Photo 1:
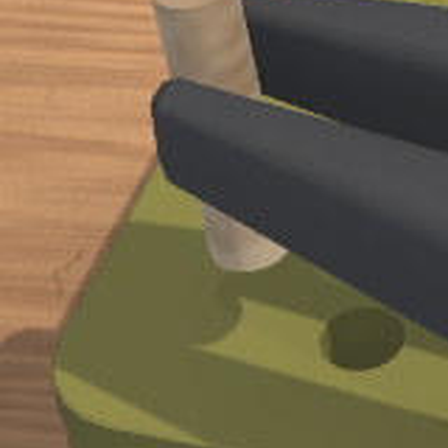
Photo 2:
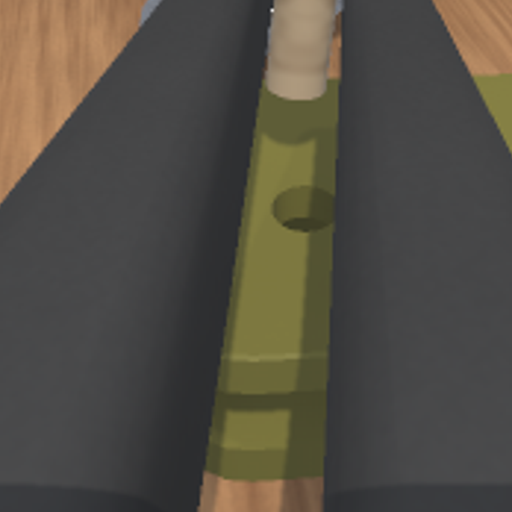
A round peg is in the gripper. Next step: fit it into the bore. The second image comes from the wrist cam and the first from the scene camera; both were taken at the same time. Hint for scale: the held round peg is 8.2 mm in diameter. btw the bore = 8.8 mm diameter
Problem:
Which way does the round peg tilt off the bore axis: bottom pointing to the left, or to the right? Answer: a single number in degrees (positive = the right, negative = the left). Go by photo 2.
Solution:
-4.4
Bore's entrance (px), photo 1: [362, 338]
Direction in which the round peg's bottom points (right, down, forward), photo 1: [0.08, 0.83, 0.55]
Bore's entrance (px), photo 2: [305, 208]
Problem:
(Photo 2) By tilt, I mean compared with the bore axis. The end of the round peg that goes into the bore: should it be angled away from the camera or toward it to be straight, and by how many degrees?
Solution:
Away from the camera, 5.7°
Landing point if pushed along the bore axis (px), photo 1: [265, 327]
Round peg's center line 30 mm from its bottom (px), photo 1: [197, 7]
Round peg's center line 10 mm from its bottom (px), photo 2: [303, 17]
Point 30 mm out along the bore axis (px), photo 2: [310, 6]
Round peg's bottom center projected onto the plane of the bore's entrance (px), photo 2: [294, 158]
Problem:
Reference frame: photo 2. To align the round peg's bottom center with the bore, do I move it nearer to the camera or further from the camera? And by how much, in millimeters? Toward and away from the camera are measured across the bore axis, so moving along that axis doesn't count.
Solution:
Nearer, 10 mm
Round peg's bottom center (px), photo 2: [296, 85]
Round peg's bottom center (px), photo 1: [251, 244]
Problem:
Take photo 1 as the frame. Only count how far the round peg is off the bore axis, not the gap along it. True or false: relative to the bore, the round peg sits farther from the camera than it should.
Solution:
True
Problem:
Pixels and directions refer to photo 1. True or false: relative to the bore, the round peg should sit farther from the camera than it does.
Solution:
False
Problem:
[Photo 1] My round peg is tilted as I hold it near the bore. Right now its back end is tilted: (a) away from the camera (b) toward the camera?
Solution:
a
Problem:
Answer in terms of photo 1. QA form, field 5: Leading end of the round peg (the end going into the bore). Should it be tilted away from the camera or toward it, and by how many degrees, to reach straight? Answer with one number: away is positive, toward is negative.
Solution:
6.8°
